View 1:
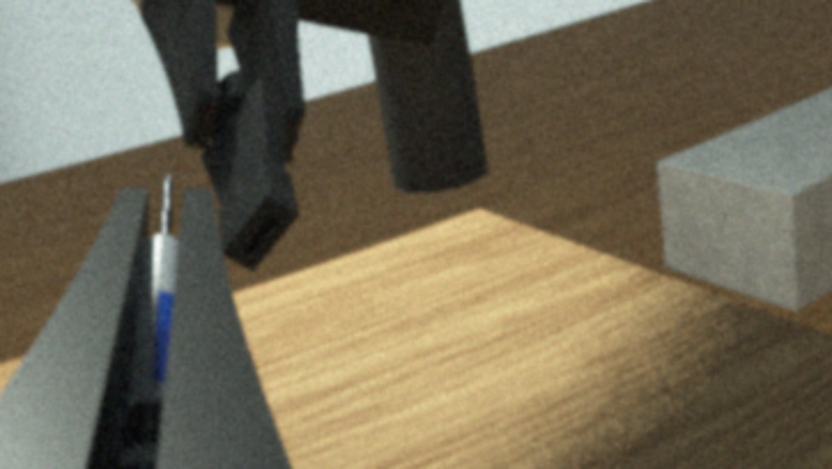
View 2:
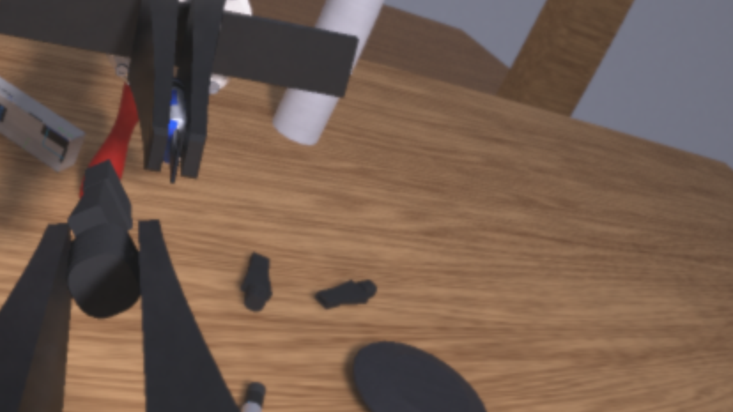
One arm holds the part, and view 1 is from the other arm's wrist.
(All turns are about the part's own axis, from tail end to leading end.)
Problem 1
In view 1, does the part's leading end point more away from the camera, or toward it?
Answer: toward
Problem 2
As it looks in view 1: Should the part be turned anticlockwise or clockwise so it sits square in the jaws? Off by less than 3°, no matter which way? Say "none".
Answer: anticlockwise
